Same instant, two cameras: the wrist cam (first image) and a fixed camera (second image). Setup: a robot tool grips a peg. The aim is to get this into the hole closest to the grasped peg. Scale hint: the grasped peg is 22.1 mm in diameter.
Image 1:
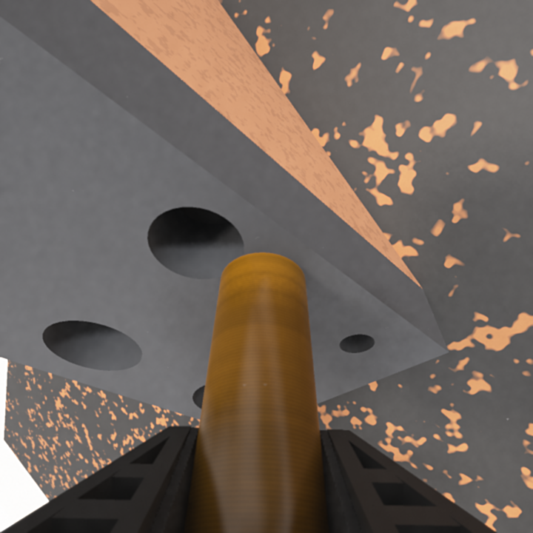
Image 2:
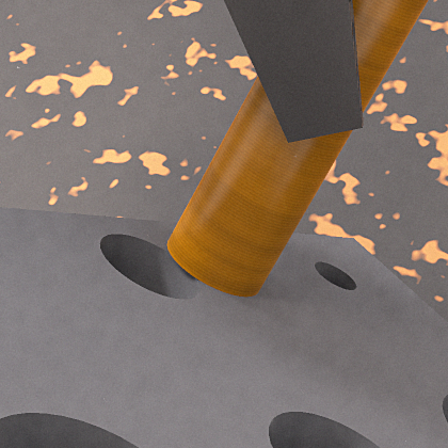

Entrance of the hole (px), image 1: [196, 246]
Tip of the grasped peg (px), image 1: [263, 283]
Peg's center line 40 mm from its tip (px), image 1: [258, 450]
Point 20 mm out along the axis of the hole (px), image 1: [180, 315]
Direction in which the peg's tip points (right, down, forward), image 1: [0.01, -0.72, 0.69]
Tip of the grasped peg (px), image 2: [213, 265]
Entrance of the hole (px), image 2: [150, 266]
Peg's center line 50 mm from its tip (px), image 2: [328, 62]
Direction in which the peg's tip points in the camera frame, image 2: [-0.47, 0.80, 0.36]
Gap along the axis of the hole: 0.1 mm
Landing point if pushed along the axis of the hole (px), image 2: [213, 266]
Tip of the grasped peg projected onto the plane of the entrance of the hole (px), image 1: [263, 283]

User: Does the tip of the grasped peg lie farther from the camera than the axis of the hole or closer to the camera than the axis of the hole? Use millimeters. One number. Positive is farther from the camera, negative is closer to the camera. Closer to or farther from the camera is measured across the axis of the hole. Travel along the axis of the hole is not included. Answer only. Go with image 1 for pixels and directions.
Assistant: +9.9

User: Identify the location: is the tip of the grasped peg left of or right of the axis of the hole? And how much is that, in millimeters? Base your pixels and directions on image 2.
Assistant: Right, 11.4 mm
